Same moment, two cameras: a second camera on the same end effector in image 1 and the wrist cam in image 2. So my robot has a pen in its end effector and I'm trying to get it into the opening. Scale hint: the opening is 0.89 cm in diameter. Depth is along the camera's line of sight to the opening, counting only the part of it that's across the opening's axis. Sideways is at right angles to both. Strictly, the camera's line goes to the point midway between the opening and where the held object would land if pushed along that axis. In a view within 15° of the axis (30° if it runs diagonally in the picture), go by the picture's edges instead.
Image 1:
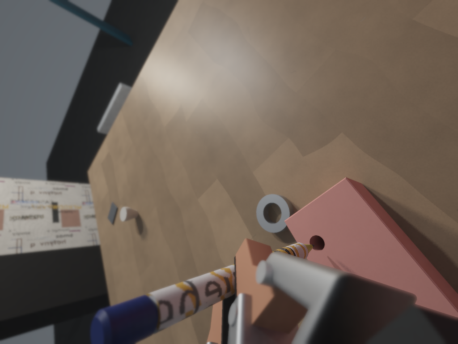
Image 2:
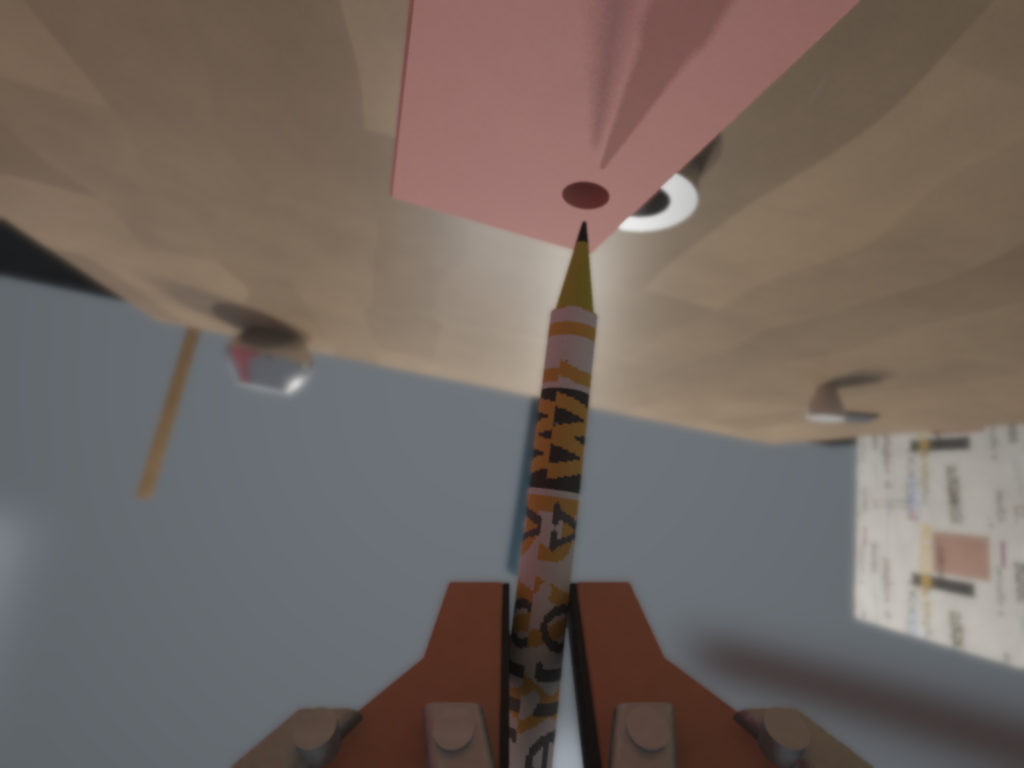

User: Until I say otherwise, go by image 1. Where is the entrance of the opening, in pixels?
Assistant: [317, 243]

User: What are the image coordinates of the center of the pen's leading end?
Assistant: [313, 245]

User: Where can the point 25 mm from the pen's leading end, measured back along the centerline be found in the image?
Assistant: [294, 253]

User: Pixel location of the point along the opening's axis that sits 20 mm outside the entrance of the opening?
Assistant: [302, 247]

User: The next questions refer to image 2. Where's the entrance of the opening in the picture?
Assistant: [585, 196]

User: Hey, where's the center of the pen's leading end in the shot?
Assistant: [584, 222]

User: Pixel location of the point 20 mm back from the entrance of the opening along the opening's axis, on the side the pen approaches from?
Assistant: [571, 295]

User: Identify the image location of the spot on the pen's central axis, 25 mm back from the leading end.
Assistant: [569, 351]

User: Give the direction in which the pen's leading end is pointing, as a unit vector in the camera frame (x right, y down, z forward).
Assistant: [0.13, -0.96, 0.24]

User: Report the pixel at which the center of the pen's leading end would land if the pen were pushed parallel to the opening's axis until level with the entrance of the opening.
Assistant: [588, 194]

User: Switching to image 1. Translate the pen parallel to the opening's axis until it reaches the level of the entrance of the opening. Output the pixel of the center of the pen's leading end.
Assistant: [317, 244]

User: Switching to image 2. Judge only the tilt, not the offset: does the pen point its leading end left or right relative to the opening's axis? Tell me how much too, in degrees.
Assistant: 1 degree left
